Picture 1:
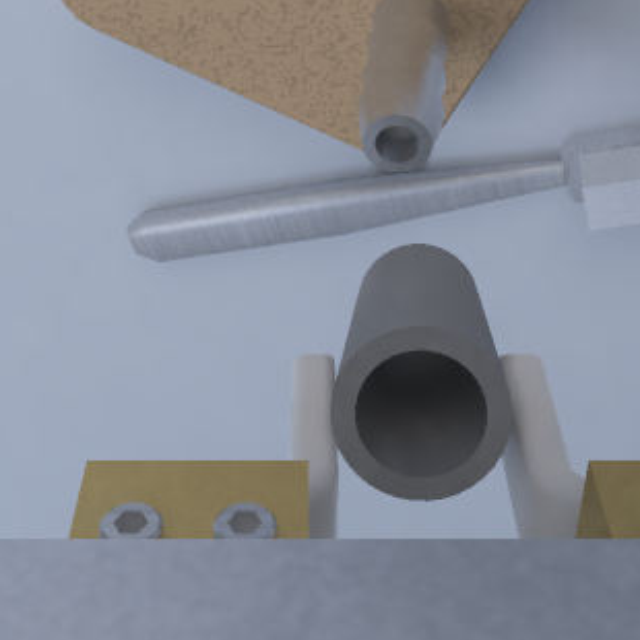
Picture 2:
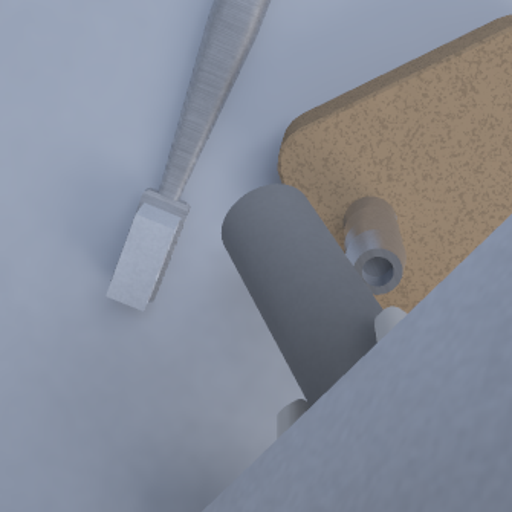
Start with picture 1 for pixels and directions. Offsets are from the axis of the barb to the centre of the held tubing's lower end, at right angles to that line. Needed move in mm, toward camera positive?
21.5 mm

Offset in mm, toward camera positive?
-21.5 mm

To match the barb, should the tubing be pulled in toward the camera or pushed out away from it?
Pulled in

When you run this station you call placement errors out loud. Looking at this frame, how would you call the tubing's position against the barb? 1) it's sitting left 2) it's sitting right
2

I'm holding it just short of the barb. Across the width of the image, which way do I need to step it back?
To the left.

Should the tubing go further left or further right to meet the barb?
left

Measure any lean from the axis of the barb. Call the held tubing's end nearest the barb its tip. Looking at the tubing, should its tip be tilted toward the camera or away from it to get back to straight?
toward

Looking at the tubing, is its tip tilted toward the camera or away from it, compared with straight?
away

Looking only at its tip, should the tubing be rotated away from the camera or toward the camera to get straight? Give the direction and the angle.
Toward the camera, 32°
